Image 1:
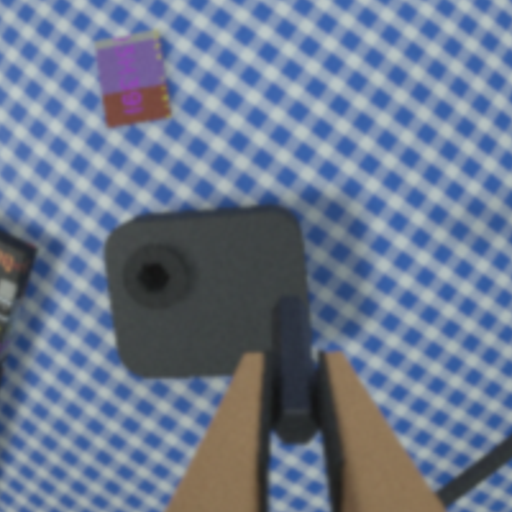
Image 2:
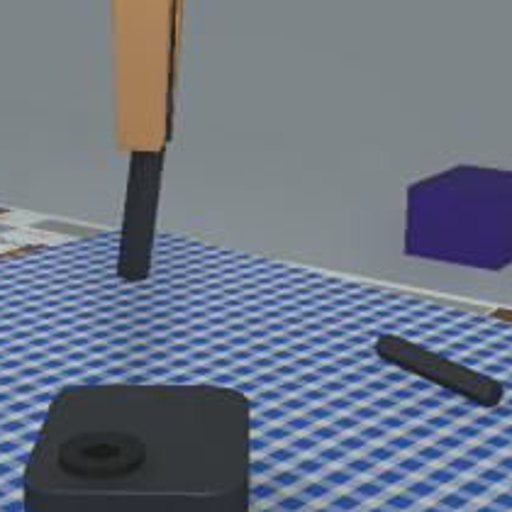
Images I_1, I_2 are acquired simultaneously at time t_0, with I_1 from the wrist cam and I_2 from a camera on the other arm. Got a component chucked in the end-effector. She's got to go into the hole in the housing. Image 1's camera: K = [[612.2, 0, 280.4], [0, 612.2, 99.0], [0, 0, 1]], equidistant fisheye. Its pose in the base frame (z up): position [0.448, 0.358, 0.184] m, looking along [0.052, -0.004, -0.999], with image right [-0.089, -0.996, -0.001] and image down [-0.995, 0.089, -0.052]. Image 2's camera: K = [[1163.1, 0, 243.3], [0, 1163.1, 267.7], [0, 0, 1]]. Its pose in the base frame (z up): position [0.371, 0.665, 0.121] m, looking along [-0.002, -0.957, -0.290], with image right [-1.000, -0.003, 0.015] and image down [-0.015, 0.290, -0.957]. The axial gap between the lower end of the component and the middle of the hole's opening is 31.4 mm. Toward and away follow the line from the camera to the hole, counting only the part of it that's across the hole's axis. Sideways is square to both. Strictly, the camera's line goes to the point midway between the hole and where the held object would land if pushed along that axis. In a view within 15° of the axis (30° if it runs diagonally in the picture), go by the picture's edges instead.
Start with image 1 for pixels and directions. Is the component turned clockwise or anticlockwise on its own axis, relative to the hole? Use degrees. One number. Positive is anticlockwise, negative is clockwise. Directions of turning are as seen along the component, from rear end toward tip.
-5

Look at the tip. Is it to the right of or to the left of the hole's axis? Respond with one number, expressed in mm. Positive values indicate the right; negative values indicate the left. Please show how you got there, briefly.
Tip at [289, 309], hole at [154, 278]
Gap along the axis ≈ 31.4 mm
Pushed straight in, it lands at [288, 281]
Its miss has a component of 125.8 px to the right
Scale that way ≈ 3.17 px/mm
Offset = 125.8 / 3.17 = 39.7 mm
=> 39.7

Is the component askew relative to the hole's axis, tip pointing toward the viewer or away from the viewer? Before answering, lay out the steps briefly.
If it were straight, the component would be seen about 17° from end-on
It's seen about 24° from end-on
Its rear end leans 24 - 17 = 7° away from the viewer, so its tip points toward the viewer
=> toward

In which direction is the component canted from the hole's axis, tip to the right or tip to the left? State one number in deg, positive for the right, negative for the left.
-3
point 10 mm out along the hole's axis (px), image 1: [147, 285]
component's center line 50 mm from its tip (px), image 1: [295, 413]
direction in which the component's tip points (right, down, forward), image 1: [-0.01, -0.08, 1.00]
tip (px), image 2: [132, 276]
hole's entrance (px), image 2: [101, 449]
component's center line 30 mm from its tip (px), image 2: [145, 170]
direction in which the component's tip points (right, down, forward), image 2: [-0.15, 0.95, 0.29]
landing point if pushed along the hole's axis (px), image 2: [133, 382]

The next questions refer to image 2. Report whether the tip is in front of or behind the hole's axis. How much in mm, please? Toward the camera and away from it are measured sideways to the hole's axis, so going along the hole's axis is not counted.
behind, 42.0 mm
